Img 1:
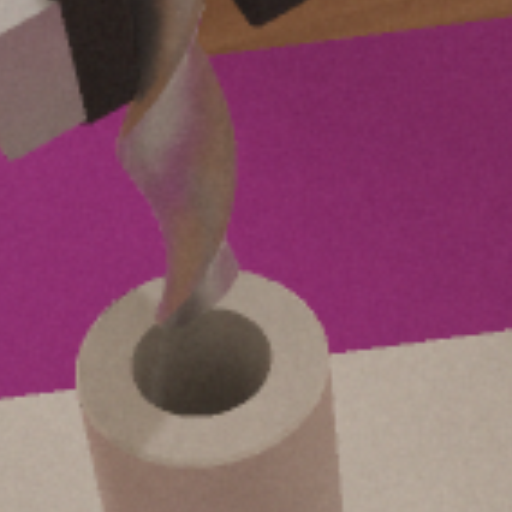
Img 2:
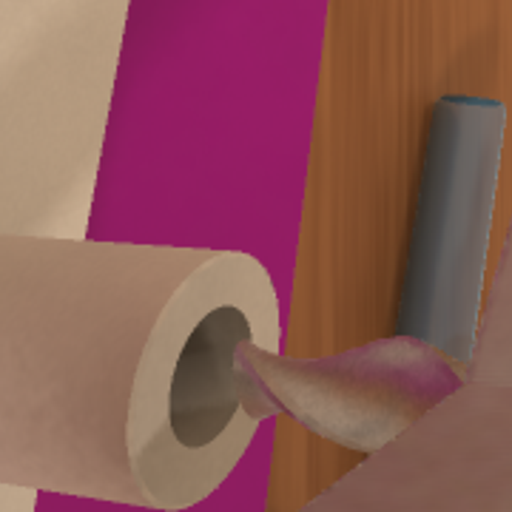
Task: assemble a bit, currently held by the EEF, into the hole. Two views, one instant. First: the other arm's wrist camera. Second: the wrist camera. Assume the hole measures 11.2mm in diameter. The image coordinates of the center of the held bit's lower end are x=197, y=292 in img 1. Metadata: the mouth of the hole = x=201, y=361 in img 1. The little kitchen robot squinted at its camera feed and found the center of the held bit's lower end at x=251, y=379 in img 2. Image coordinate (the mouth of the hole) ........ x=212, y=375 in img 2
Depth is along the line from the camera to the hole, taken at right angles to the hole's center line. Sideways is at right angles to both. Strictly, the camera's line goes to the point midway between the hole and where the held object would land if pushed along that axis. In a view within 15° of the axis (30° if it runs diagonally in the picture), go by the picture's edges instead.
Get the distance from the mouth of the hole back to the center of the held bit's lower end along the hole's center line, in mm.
6.1
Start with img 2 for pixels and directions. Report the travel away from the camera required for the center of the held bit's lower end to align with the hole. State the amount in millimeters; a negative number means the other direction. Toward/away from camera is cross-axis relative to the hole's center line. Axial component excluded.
1.9
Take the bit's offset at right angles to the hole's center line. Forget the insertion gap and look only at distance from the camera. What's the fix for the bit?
Move it away from the camera.
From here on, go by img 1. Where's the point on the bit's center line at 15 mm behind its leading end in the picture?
x=178, y=163
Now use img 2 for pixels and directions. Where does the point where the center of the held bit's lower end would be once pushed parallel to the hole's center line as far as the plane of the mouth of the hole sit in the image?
x=199, y=373
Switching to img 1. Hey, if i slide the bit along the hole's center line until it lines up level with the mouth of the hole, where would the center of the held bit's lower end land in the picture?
x=204, y=342
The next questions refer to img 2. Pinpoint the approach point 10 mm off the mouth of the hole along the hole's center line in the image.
x=298, y=384
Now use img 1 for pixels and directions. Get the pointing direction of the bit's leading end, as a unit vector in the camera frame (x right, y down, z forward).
[0.05, 0.65, 0.76]
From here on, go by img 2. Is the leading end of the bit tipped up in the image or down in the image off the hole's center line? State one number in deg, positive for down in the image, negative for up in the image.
1
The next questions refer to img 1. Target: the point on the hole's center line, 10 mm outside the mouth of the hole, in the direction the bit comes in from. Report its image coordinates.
x=188, y=277
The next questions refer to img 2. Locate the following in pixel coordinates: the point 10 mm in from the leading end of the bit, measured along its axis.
x=343, y=388
